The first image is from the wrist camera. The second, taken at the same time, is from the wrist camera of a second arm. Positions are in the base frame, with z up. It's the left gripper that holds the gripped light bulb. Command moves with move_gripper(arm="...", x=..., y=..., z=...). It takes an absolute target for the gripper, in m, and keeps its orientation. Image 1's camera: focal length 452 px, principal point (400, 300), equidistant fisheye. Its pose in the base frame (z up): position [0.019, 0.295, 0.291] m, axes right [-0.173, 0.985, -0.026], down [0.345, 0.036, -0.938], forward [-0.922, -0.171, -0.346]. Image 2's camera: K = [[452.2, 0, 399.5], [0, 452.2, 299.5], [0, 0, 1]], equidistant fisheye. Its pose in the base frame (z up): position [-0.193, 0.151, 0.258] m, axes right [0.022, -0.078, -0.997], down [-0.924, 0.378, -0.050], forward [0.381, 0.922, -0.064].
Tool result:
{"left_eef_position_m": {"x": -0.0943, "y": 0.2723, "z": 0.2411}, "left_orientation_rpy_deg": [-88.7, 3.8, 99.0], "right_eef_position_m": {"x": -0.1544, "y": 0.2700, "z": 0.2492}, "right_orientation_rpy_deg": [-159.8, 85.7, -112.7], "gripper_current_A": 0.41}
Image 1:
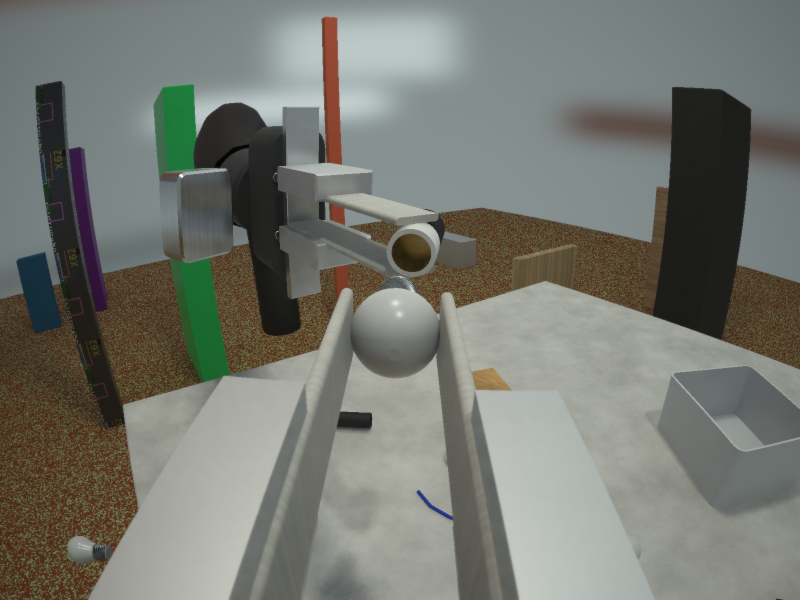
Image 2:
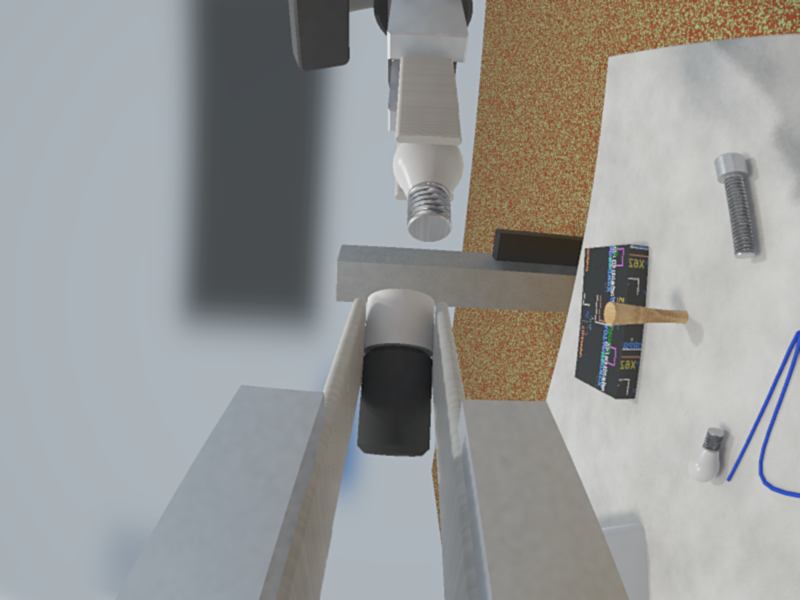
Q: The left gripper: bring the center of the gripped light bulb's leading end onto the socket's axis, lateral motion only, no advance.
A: move_gripper(arm="left", x=-0.0941, y=0.2733, z=0.2485)
